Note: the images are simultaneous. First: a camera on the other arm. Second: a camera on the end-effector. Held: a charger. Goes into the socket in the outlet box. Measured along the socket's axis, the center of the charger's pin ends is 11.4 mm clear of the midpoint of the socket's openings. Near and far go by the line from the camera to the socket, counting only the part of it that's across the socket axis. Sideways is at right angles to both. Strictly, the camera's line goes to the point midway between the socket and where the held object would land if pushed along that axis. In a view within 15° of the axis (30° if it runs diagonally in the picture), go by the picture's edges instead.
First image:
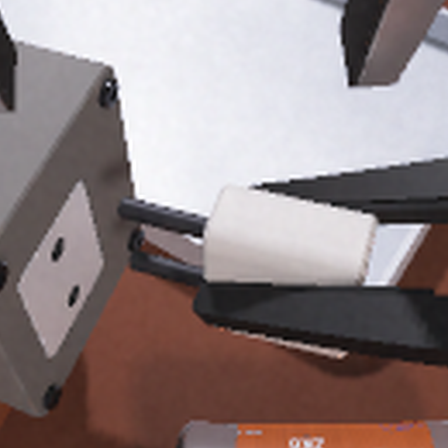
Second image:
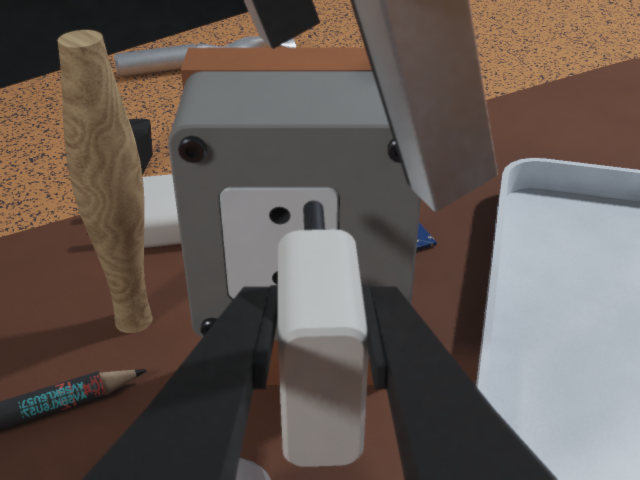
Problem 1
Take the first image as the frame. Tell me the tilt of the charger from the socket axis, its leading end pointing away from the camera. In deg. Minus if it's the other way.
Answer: -1
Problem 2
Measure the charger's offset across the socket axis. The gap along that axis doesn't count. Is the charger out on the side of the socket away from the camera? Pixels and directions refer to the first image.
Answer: No
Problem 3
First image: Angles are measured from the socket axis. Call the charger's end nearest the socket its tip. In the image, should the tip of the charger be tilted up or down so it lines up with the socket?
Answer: up
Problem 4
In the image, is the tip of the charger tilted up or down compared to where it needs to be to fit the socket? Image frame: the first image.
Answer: down
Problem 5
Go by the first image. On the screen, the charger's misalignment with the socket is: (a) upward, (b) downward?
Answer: (a) upward
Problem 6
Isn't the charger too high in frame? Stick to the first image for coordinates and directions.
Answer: Yes
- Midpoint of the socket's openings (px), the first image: (66, 273)
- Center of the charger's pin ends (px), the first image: (126, 233)
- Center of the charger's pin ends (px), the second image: (313, 242)
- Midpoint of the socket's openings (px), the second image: (280, 247)
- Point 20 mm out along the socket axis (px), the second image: (277, 303)
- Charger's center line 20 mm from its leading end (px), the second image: (317, 302)
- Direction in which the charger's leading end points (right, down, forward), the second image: [-0.04, -0.60, 0.80]
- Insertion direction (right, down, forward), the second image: [0.00, -0.60, 0.80]
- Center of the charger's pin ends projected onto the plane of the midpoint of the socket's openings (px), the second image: (313, 213)
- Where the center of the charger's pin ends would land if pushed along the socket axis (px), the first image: (75, 217)
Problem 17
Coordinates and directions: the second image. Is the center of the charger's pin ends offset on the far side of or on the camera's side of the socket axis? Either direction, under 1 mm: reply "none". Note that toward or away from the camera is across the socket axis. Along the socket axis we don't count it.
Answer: Camera's side
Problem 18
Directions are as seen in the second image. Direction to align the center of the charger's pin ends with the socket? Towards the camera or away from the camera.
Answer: Away
